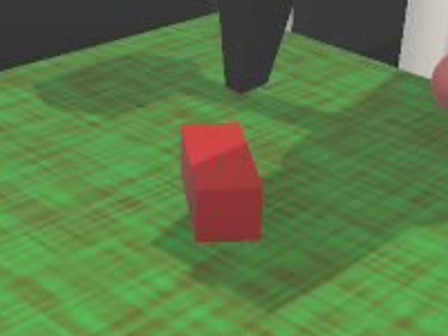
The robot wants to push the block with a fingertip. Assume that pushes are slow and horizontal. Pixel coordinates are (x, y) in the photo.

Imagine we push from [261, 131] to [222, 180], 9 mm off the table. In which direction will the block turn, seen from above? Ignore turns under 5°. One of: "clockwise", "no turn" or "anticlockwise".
anticlockwise
